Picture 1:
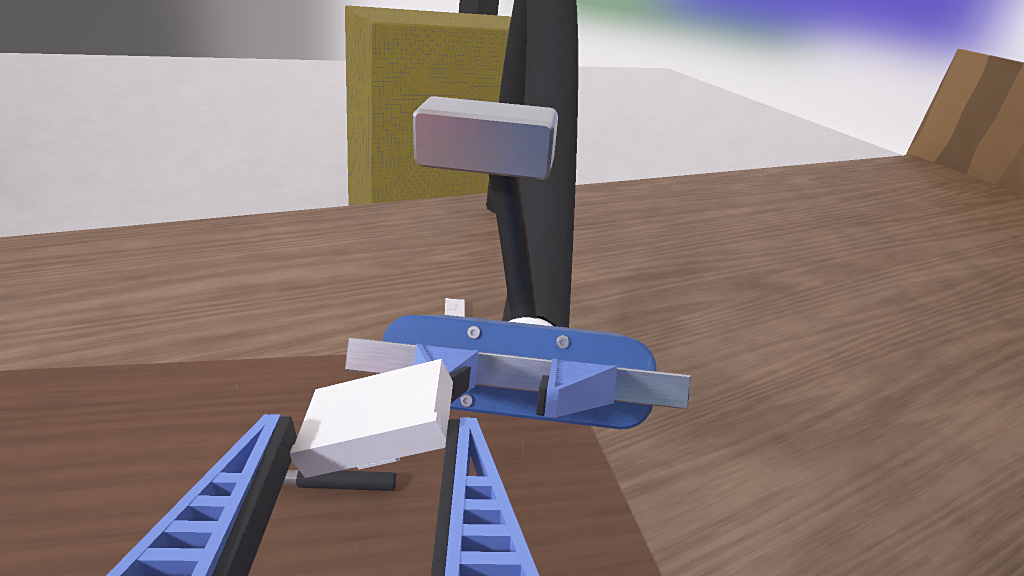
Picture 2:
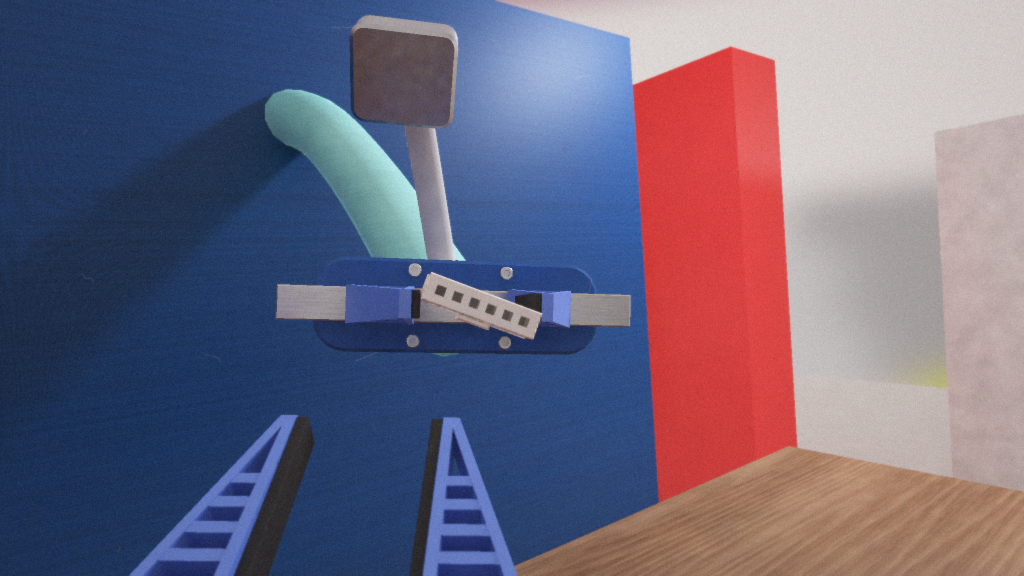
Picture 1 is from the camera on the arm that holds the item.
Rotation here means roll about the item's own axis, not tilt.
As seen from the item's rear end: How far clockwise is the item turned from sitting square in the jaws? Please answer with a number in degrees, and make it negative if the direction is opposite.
-19
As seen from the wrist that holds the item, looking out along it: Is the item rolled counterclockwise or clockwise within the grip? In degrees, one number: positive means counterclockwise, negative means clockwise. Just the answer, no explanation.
+19
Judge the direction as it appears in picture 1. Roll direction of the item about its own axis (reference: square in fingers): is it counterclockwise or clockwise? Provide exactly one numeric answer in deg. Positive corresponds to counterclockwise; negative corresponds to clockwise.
+19
